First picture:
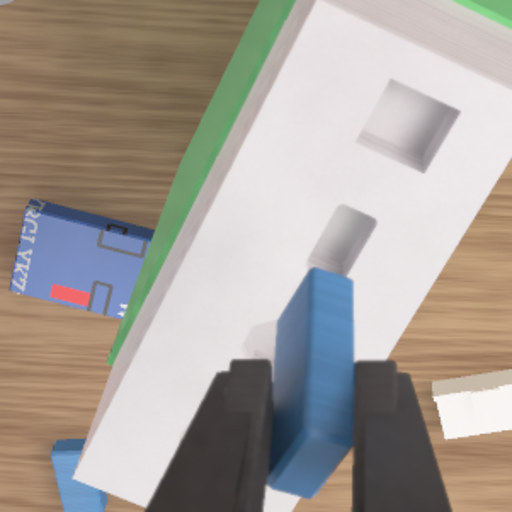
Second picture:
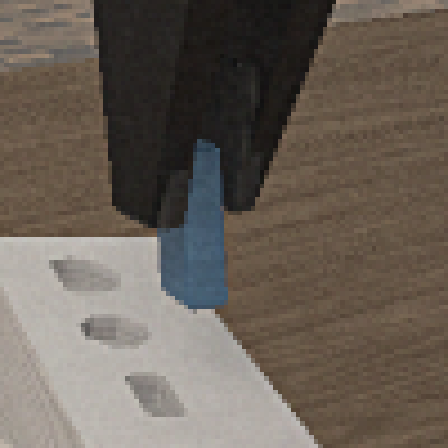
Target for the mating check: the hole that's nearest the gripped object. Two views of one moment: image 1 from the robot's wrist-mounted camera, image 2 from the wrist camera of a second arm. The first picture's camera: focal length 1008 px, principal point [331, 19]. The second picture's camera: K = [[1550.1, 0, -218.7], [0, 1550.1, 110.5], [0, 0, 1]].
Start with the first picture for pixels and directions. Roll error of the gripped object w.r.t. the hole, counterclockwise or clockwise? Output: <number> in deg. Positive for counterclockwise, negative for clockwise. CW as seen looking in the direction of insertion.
+2
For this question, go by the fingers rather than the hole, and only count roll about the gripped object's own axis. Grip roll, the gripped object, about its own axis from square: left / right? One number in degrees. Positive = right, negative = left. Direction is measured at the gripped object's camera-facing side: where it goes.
+26
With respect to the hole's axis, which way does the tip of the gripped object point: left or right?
left
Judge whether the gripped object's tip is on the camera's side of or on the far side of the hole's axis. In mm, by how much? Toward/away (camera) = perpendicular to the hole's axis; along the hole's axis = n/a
camera's side, 2.4 mm
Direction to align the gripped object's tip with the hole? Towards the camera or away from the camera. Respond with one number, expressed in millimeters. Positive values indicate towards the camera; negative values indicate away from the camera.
-2.4
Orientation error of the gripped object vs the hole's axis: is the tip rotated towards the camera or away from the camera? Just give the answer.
towards
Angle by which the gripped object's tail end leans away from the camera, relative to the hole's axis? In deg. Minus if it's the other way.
+13
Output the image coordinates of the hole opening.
[340, 244]
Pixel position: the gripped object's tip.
[314, 298]
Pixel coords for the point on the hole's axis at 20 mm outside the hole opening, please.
[337, 317]
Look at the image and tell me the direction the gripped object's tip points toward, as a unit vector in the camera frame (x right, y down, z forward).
[0.01, -0.55, 0.84]
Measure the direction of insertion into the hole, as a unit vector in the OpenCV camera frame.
[0.04, -0.34, 0.94]
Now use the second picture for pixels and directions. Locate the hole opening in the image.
[155, 394]
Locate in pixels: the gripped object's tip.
[194, 299]
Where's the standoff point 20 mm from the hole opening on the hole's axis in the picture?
[169, 292]
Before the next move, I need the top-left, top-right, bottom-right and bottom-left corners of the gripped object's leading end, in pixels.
[165, 292], [196, 288], [224, 306], [192, 311]
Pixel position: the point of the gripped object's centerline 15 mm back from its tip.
[188, 215]
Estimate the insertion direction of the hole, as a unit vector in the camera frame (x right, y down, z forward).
[-0.04, 0.94, 0.33]
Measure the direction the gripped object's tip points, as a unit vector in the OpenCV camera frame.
[0.10, 0.98, 0.14]
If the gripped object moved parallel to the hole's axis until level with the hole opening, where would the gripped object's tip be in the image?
[180, 397]
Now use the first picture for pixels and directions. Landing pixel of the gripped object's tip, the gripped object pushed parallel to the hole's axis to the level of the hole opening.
[320, 230]
